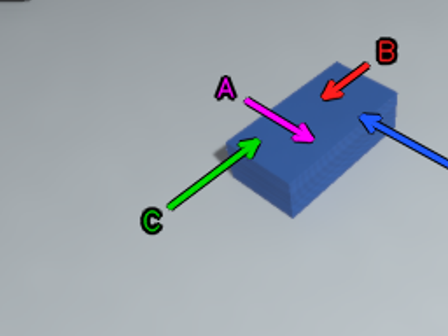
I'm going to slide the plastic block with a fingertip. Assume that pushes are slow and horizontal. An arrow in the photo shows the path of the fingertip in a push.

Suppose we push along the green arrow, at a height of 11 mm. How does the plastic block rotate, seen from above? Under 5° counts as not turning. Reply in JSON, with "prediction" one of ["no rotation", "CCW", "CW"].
{"prediction": "CW"}
